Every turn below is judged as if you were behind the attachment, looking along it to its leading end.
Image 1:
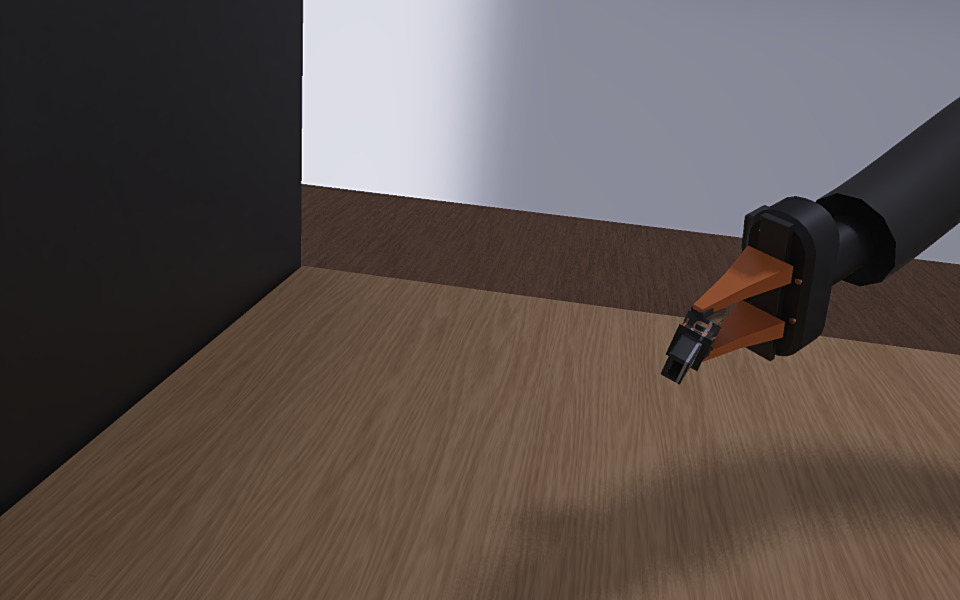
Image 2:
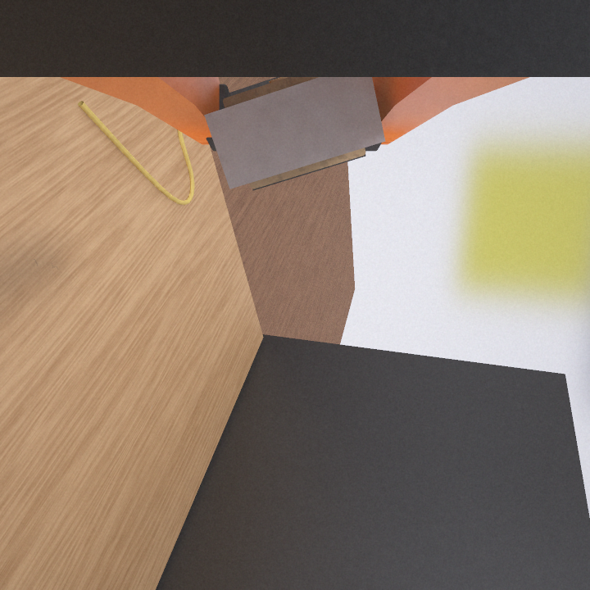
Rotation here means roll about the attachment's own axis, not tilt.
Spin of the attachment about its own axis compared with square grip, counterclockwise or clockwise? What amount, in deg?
counterclockwise, 16.6 degrees
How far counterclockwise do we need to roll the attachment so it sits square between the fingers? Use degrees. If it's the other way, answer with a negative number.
-16.6
